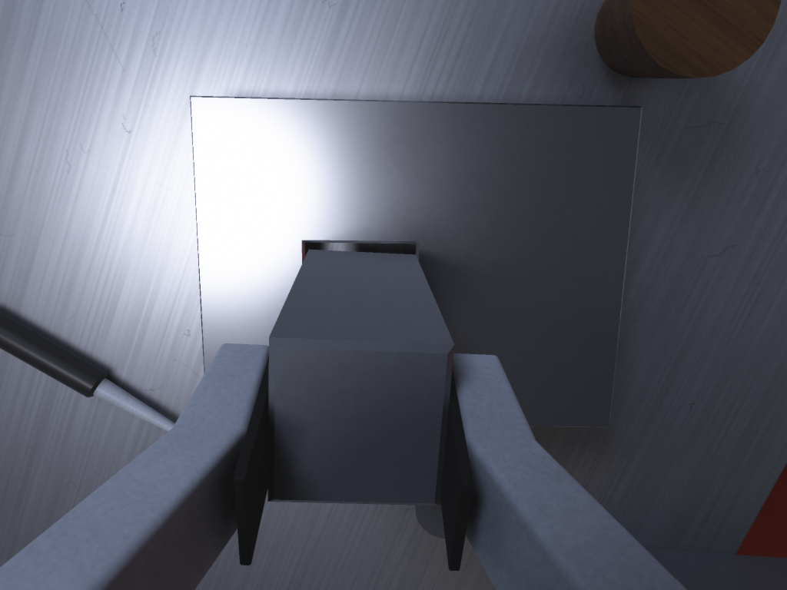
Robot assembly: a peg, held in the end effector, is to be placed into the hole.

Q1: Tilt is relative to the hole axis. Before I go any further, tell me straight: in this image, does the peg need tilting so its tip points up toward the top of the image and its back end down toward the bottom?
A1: No
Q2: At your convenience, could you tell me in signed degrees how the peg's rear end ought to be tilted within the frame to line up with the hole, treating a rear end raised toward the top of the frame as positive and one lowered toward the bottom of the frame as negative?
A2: +2°
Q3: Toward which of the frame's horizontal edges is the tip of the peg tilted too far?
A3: Toward the top edge
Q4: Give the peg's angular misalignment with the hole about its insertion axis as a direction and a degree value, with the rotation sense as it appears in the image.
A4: clockwise 2 deg
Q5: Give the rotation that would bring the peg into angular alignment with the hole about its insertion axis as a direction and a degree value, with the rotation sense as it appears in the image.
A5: anticlockwise 2 deg
